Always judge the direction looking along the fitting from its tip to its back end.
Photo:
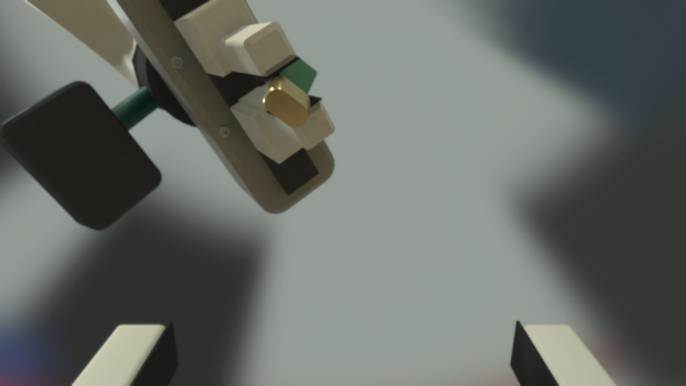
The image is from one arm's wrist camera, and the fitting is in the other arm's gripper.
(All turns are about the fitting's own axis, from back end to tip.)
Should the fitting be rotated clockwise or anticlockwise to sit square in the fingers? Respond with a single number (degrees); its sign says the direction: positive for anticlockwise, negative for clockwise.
-23.8
